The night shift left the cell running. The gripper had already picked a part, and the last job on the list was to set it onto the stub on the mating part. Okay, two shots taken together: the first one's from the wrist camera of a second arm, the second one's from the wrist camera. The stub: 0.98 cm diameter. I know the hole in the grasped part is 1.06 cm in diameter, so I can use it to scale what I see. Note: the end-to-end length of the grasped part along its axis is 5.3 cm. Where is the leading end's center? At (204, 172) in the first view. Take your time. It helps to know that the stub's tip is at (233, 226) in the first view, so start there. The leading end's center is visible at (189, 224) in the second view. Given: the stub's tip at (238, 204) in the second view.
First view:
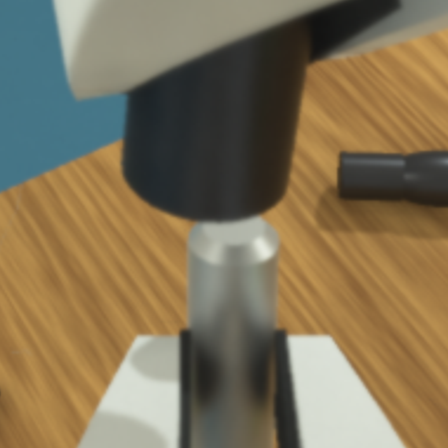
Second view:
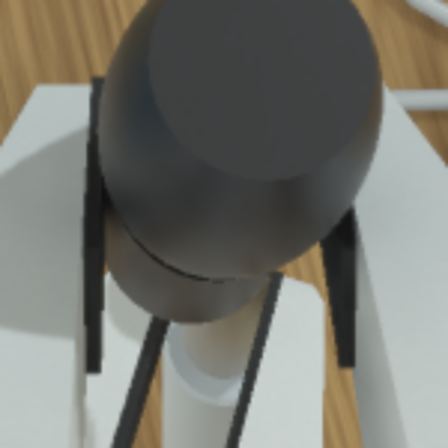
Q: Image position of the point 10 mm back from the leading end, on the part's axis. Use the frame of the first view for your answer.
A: (215, 87)
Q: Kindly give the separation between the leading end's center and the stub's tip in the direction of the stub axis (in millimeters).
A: 10.6 mm
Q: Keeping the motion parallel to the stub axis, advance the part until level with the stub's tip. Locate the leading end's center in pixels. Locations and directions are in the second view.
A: (188, 256)
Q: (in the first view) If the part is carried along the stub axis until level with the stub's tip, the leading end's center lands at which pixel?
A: (204, 261)
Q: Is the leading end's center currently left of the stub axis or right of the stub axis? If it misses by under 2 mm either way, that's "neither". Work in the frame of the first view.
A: left
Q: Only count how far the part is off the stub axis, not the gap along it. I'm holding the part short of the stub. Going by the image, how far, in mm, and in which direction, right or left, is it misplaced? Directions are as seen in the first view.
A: 3.1 mm, left
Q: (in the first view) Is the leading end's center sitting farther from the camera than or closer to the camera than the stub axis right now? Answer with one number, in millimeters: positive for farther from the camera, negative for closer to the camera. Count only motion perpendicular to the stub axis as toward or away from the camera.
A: -6.3
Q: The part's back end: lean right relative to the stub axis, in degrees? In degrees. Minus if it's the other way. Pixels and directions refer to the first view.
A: 6
